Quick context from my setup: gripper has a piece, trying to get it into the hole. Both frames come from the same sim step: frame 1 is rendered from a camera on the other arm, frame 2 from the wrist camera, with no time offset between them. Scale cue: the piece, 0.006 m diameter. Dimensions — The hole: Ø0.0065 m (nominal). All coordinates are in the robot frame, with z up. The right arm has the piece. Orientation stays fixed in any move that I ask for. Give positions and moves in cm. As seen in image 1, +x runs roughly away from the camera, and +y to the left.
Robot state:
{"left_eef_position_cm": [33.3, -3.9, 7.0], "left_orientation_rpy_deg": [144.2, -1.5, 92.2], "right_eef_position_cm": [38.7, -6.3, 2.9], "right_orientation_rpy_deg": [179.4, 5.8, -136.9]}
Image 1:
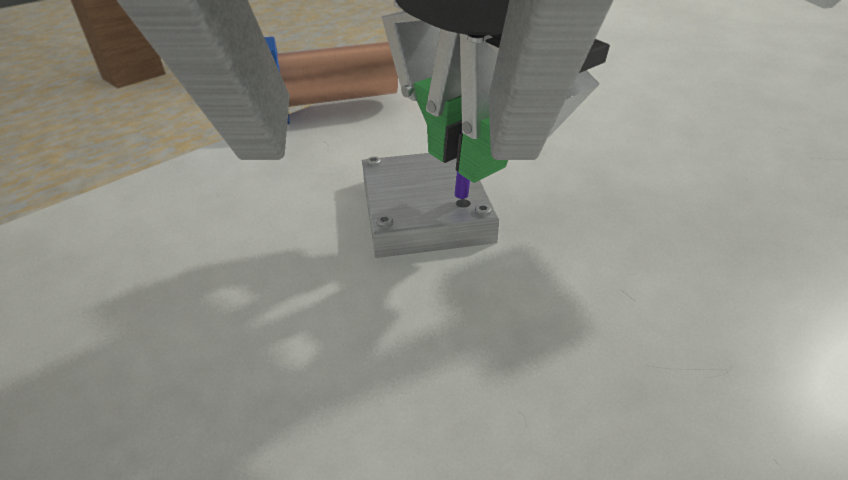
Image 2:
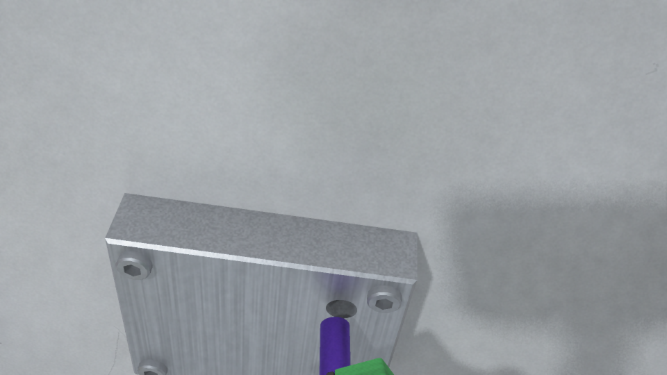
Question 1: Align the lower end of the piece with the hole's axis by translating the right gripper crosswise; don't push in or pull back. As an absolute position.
[38.6, -6.4, 2.9]

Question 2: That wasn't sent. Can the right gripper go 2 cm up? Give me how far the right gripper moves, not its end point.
[0.0, 0.0, 2.0]
